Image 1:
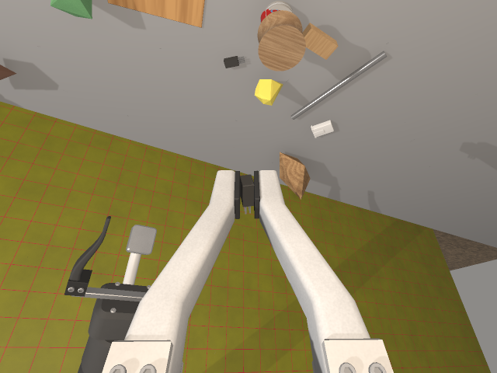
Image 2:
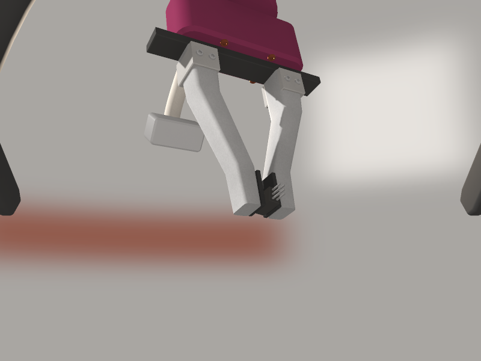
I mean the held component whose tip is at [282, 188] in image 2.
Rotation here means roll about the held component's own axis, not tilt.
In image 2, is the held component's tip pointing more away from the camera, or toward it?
toward
